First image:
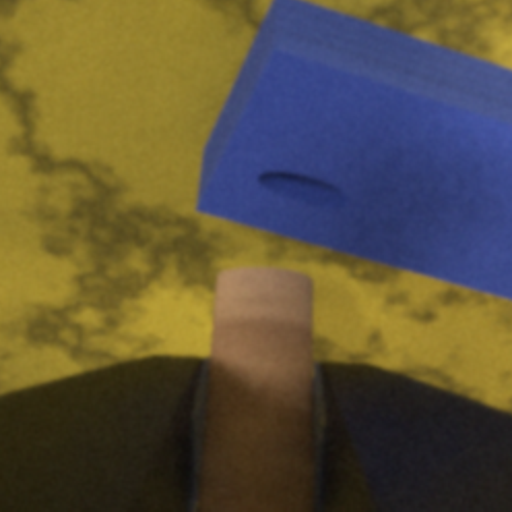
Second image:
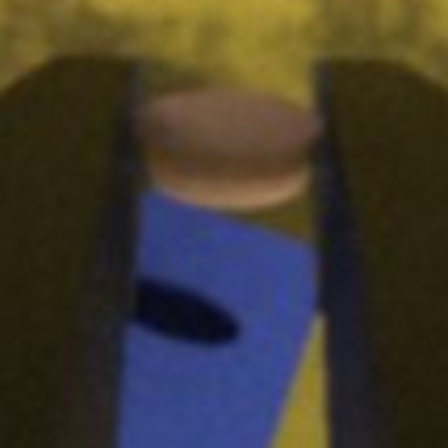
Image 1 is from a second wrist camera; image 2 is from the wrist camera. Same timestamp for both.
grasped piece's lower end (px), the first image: (264, 278)
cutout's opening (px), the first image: (305, 190)
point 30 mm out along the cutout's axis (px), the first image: (304, 390)
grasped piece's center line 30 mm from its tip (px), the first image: (256, 495)
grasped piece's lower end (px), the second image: (227, 180)
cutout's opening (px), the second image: (169, 309)
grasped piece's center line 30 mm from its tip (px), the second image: (227, 131)
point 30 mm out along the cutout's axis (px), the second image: (158, 284)
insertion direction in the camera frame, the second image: [0.01, 0.17, 0.98]
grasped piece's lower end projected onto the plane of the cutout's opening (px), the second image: (227, 189)
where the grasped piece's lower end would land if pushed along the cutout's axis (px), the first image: (266, 242)
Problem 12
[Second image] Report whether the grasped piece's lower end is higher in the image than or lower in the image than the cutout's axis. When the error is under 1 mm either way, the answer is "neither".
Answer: higher
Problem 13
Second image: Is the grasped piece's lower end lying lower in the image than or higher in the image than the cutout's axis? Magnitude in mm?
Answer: higher, 10.4 mm
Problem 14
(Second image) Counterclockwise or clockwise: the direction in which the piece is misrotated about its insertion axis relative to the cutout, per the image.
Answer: counterclockwise
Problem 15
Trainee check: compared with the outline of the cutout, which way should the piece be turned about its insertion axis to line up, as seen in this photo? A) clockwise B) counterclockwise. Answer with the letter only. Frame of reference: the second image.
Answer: A
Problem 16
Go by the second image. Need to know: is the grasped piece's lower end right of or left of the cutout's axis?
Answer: right
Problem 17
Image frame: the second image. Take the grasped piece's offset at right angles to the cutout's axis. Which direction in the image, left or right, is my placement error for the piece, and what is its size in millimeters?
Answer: Right, 5.0 mm
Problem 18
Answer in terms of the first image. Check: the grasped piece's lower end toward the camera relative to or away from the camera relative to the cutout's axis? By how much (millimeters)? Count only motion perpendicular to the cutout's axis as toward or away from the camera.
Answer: away, 10.4 mm
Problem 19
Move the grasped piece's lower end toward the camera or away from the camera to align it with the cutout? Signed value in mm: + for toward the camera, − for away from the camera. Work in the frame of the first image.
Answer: 10.4
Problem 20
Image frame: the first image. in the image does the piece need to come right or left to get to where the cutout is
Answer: right
